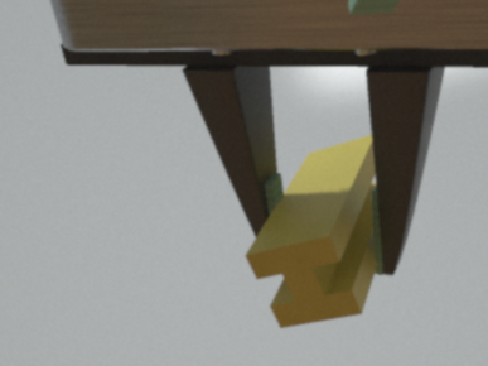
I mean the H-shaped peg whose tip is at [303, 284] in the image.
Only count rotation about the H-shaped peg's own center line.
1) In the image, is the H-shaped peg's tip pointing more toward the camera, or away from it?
toward

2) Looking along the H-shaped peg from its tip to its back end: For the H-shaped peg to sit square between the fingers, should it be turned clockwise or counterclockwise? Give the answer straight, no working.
clockwise

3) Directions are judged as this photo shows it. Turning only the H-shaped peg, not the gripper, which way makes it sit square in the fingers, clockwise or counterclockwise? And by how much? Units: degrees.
clockwise, 17°

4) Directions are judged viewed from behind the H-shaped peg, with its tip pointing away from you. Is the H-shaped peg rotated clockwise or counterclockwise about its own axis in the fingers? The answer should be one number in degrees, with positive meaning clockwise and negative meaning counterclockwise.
17

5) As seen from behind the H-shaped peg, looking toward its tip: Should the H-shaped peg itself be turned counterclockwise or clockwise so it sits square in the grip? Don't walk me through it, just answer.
counterclockwise
